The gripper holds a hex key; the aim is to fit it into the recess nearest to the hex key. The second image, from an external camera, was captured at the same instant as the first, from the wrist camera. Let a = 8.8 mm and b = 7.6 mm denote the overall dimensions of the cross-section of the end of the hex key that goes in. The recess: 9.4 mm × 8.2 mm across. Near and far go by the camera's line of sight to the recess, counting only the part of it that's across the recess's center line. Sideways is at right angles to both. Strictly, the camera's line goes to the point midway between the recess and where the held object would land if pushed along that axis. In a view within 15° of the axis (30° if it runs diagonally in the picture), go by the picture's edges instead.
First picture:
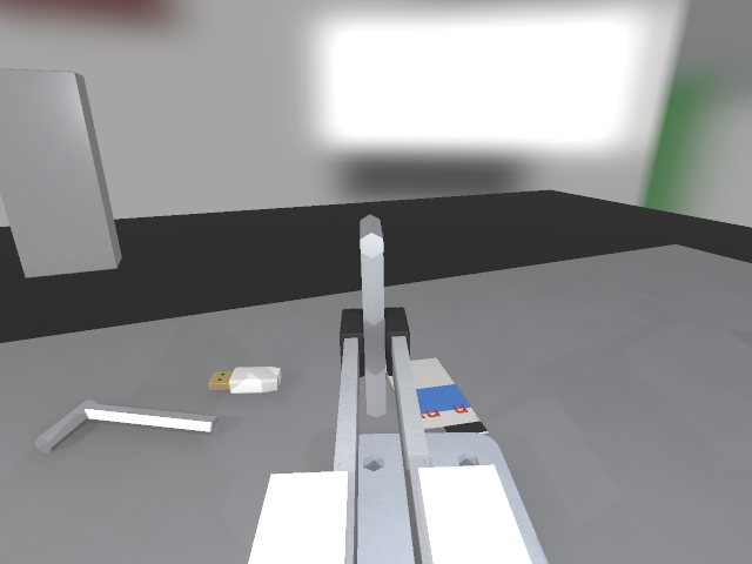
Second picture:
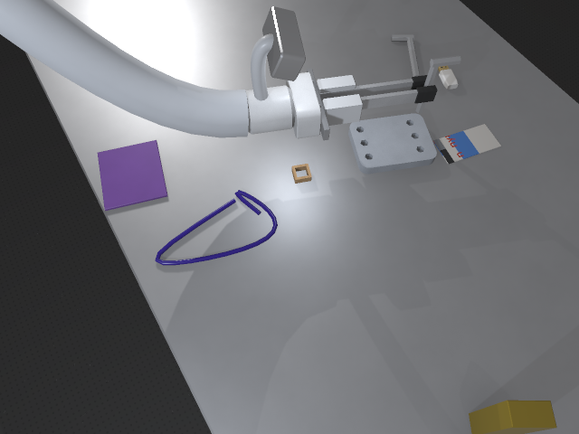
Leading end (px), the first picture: (376, 411)
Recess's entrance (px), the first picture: (373, 462)
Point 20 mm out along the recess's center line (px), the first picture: (373, 422)
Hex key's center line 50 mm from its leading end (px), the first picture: (373, 295)
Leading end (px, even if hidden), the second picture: (419, 110)
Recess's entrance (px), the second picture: (410, 122)
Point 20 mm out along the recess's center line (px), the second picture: (414, 111)
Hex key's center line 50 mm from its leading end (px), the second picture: (430, 77)
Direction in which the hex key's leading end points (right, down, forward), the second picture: [-0.01, 0.50, 0.87]
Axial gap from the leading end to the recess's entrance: 21 mm
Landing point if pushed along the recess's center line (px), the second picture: (414, 123)
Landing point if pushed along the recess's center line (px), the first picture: (376, 453)
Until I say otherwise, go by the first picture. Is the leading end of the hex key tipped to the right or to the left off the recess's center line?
Right
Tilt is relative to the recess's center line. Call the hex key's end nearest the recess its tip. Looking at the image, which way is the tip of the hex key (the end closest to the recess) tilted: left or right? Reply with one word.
right
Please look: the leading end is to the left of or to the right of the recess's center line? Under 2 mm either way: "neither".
neither
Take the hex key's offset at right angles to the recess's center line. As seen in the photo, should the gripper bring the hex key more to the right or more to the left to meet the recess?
It should bring it more to the left.
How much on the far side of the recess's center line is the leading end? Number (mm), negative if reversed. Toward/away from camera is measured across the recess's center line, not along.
5
